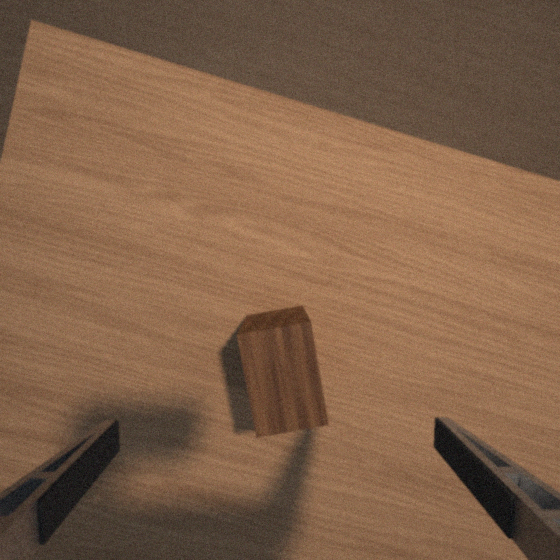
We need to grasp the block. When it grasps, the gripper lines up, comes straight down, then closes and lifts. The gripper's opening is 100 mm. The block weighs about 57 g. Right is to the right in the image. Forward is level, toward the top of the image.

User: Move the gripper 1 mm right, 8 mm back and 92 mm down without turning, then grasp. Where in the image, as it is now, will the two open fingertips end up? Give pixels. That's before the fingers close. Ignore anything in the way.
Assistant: [196, 362] and [360, 360]

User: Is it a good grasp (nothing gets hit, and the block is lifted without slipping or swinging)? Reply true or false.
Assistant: true
